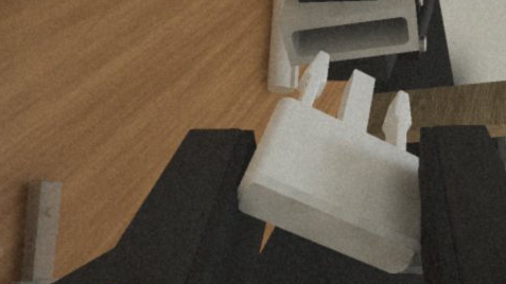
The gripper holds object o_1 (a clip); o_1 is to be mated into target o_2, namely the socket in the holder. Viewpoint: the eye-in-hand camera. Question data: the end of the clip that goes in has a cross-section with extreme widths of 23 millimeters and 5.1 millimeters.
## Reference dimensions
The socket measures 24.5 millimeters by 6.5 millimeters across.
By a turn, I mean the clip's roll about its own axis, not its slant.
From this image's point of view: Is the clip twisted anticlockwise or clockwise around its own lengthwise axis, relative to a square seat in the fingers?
Clockwise
